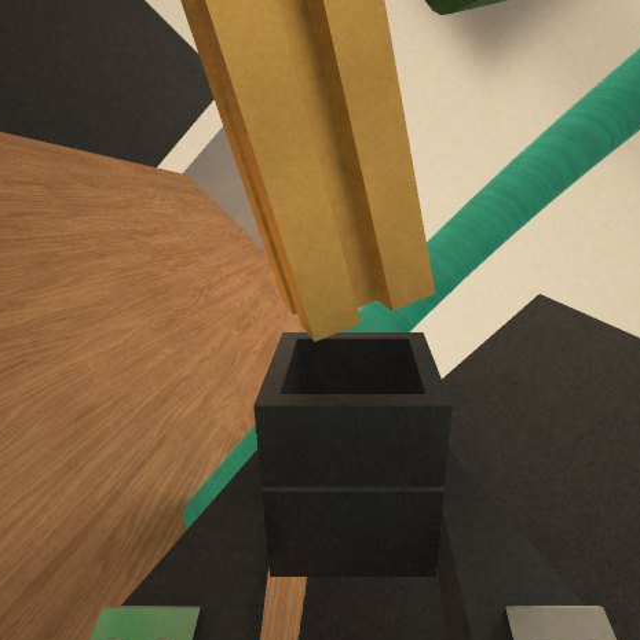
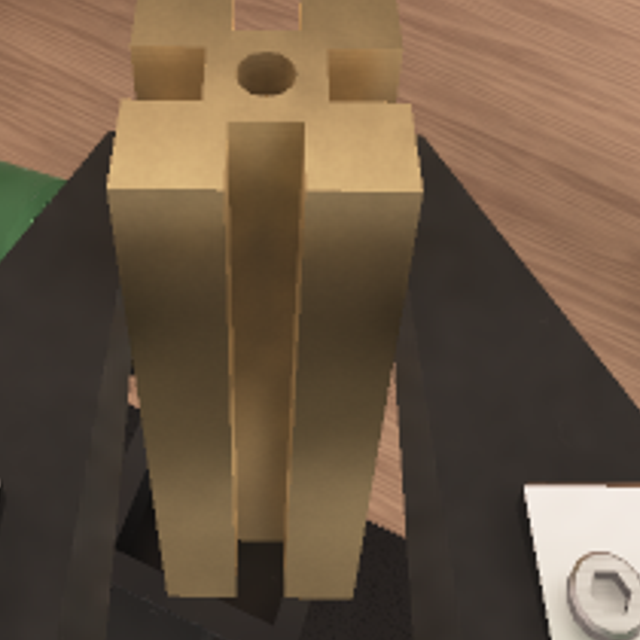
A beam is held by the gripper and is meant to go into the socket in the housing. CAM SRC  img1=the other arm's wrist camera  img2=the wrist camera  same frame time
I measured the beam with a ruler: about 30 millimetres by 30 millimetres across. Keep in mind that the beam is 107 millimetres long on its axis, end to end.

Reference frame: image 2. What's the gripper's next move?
Swing the beam's tail end 15° down in the image, pivoting on its leading end. Roll it 21° clockwise, as seen from its tail end. Shift the beam 0.0066 m left and 0.0026 m up in the image. Then slide it straight in.
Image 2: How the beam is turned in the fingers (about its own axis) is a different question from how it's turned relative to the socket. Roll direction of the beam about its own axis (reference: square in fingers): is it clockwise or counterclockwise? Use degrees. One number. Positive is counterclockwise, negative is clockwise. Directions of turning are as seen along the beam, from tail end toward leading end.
0
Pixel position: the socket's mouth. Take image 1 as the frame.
(352, 362)
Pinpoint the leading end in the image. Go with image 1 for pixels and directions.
(352, 298)
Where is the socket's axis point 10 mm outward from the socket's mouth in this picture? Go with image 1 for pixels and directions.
(352, 325)
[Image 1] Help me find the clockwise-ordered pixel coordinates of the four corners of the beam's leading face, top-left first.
(283, 302), (381, 266), (435, 293), (314, 341)
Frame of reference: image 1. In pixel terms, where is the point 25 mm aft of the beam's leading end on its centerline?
(326, 199)
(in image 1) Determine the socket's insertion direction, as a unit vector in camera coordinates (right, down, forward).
[0.00, 0.93, 0.37]
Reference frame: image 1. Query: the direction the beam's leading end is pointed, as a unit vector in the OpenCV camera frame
[0.24, 0.87, 0.44]
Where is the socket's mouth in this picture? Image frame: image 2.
(226, 493)
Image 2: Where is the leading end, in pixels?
(261, 498)
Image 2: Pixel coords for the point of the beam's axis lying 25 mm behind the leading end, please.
(262, 431)
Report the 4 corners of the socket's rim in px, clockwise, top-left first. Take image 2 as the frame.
(184, 377), (332, 441), (273, 626), (113, 548)
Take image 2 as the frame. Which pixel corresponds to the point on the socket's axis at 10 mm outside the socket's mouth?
(224, 485)
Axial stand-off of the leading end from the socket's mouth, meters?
0.0145 m
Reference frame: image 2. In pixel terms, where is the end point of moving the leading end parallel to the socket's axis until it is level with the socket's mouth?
(261, 509)
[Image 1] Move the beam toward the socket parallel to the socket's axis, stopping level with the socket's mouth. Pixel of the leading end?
(352, 351)
